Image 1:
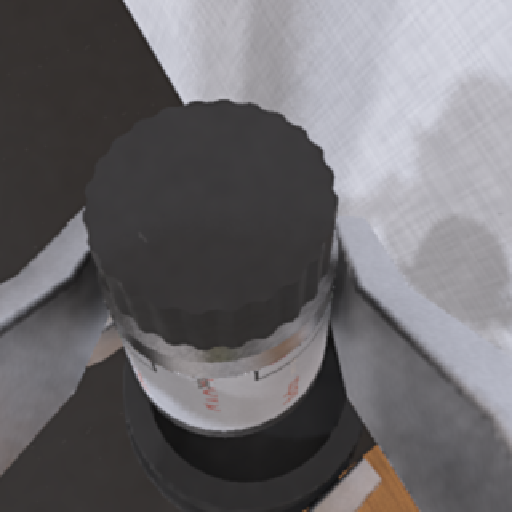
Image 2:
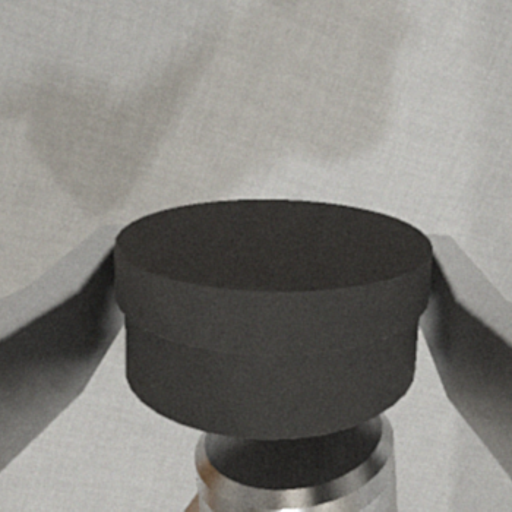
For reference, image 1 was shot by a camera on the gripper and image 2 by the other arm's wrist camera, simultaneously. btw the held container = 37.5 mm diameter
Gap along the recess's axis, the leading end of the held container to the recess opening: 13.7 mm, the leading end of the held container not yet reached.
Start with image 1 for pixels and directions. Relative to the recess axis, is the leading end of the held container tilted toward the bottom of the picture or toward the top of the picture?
Down
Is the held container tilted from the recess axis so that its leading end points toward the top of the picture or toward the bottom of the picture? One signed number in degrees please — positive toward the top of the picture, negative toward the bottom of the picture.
-5
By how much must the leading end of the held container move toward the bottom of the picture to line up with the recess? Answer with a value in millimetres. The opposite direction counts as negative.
2.3
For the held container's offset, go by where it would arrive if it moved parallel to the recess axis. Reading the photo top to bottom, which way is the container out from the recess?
Toward the top
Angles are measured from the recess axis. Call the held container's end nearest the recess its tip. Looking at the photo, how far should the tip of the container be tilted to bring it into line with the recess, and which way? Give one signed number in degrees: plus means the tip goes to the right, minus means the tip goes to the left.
-3°
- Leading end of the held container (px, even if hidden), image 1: (230, 340)
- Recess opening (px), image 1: (248, 370)
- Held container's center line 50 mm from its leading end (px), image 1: (212, 204)
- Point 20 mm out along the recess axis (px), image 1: (250, 343)
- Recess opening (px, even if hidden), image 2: (273, 356)
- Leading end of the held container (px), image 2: (294, 429)
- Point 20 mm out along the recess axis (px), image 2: (270, 454)
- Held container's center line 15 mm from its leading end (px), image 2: (299, 499)
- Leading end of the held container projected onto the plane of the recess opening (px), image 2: (296, 361)
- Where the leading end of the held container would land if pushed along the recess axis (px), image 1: (230, 359)
